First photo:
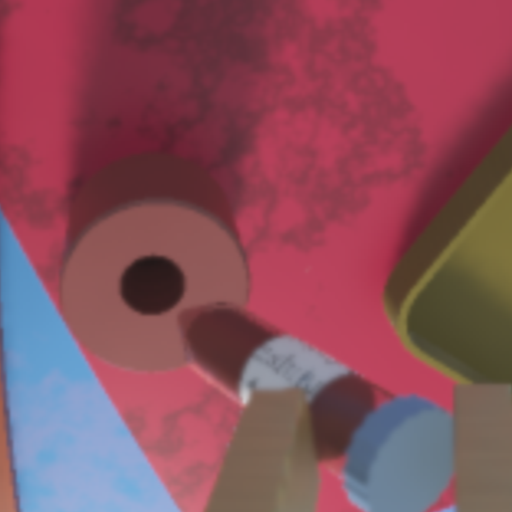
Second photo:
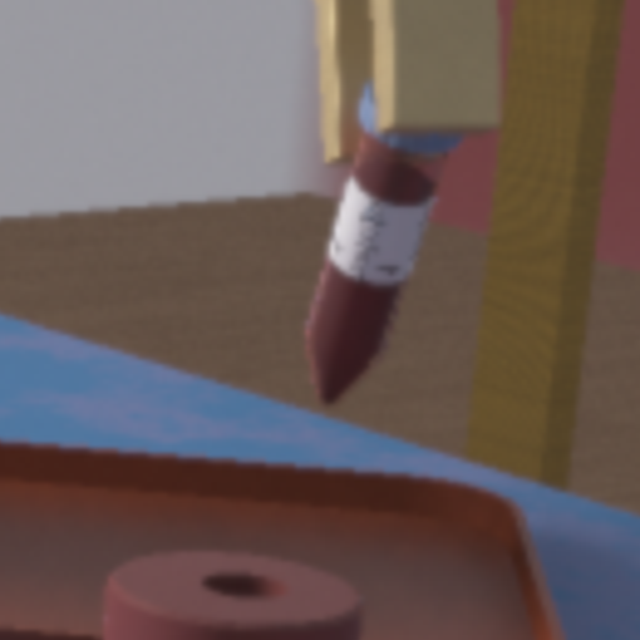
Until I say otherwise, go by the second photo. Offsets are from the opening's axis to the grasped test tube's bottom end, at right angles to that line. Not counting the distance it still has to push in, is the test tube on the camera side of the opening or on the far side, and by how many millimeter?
On the camera side, 4 mm.

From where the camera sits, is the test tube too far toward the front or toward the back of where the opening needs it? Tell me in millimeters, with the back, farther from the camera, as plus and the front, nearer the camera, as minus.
-4 mm

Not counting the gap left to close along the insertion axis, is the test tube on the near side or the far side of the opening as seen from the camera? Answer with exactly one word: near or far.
near

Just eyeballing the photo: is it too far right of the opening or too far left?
It's too far right.

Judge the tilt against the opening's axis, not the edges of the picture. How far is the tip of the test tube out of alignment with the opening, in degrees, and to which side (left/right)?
9 degrees, left

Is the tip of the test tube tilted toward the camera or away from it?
away

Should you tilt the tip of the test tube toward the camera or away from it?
toward
